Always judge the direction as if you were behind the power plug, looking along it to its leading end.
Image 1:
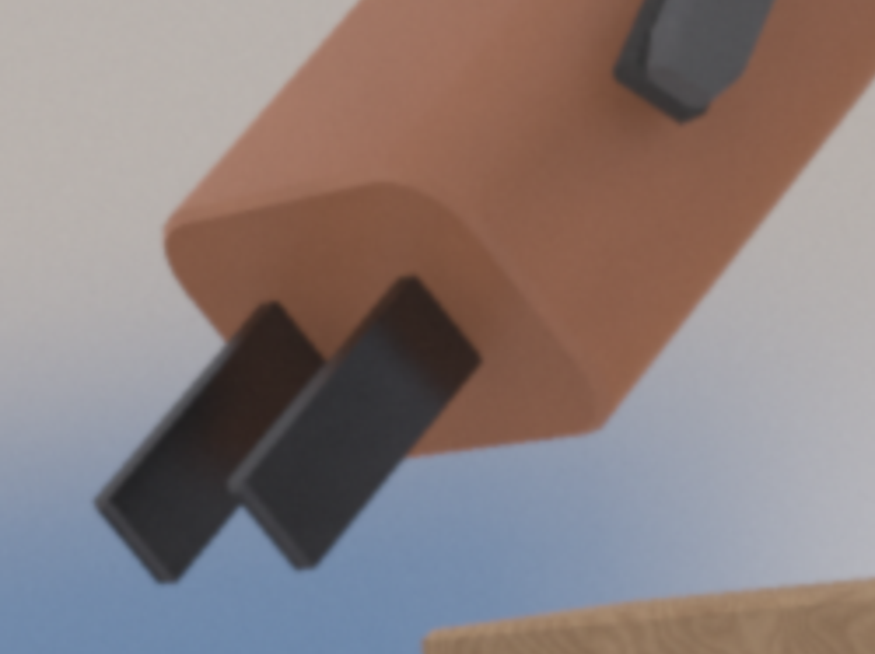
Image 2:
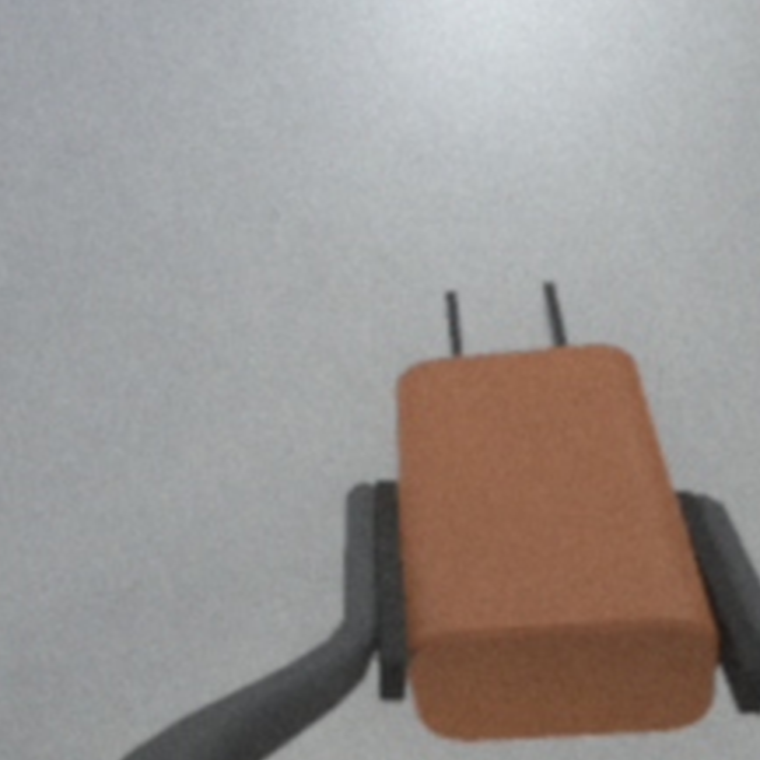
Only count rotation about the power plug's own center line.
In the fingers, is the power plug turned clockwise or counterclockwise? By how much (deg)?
10 deg counterclockwise

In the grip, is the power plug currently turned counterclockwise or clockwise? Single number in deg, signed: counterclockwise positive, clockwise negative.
10
